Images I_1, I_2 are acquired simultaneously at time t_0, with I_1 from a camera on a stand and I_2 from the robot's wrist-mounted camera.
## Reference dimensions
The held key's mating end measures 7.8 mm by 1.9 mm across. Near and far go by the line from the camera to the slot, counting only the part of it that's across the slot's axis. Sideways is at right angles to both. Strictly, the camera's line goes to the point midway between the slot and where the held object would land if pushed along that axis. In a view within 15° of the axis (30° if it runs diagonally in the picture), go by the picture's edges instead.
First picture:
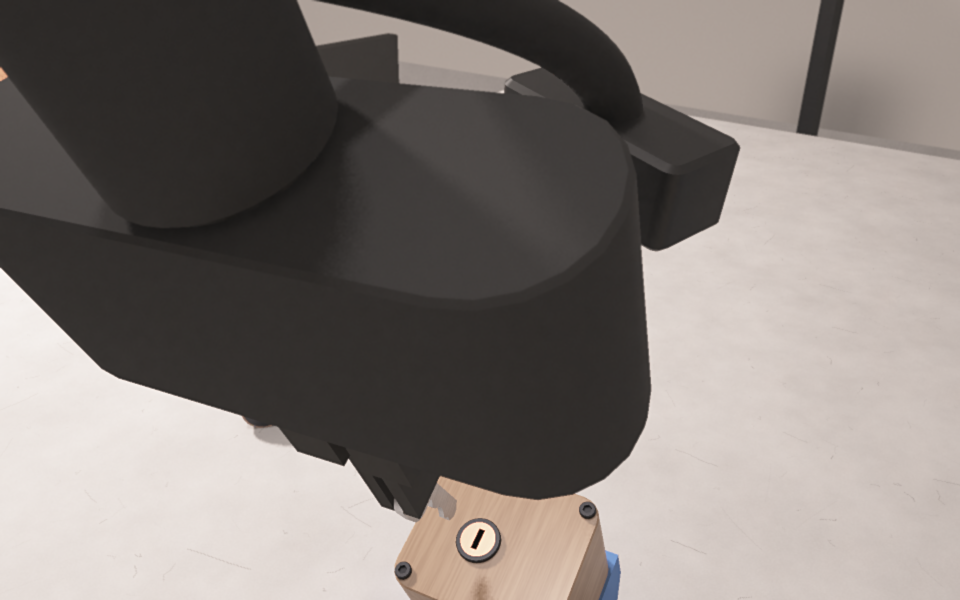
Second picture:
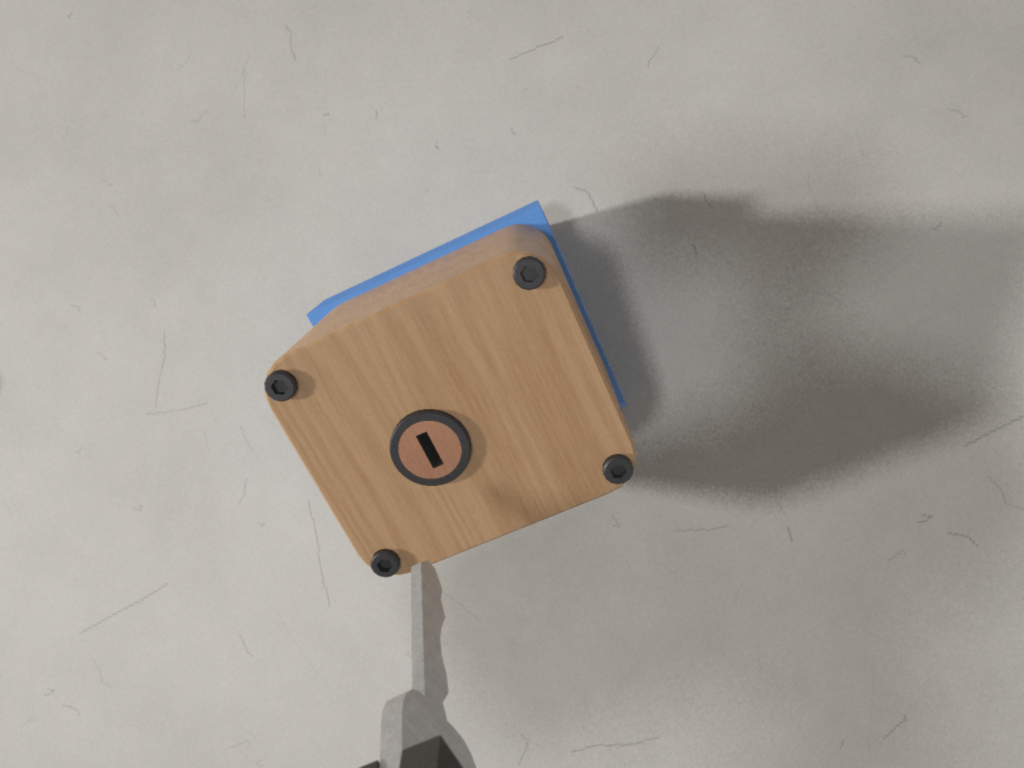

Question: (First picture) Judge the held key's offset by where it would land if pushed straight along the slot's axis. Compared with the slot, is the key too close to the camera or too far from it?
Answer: Too close
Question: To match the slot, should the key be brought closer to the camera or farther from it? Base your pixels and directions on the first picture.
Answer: Farther
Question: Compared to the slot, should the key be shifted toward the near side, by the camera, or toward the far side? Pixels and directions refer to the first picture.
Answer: Toward the far side, 5.1 mm.
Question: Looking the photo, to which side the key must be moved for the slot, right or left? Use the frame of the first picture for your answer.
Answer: Right
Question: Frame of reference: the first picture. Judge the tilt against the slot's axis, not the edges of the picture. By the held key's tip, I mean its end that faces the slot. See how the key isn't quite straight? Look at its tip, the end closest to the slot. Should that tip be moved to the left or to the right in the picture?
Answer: Left
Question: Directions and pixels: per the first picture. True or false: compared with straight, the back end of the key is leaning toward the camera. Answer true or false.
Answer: true
